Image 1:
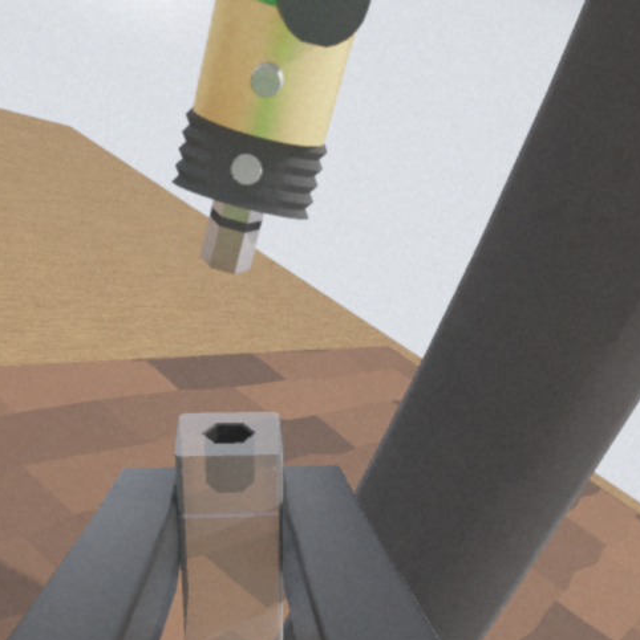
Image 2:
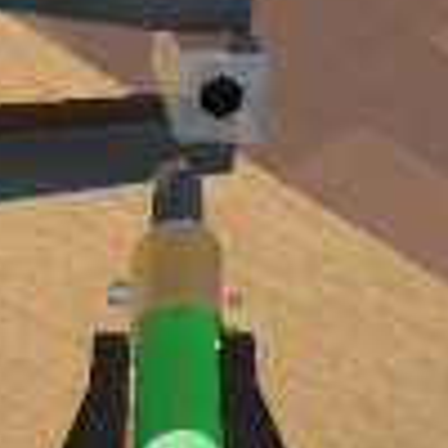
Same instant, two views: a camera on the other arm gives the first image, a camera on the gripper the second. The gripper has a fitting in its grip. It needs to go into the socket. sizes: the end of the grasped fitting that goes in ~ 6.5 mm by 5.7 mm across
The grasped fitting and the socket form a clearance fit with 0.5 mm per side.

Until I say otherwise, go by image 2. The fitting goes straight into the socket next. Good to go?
No. Tilt the fitting's back end 10.6° to the right and 11.4° toward the viewer, pivoting on its leading end. Roll it 6.2° anticlockwise, as seen from its back end. Shift the fitting 10.4 mm to the right and 4.1 mm away from the viewer. Then slide it straight in.
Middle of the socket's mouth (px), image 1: (229, 432)
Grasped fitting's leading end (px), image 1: (224, 263)
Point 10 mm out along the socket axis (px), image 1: (227, 372)
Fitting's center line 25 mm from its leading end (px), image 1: (274, 62)
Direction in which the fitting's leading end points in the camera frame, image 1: [-0.24, 0.85, 0.48]
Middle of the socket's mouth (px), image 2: (221, 97)
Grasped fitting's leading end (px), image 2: (175, 175)
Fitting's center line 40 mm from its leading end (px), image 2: (175, 408)
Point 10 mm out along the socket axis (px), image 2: (231, 121)
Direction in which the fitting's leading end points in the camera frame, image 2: [0.00, -0.52, 0.86]
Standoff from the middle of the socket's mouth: 29.5 mm
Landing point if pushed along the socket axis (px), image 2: (153, 97)
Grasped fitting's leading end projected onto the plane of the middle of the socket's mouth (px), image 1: (229, 468)
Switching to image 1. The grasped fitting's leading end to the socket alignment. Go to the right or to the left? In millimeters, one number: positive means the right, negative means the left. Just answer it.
0.0
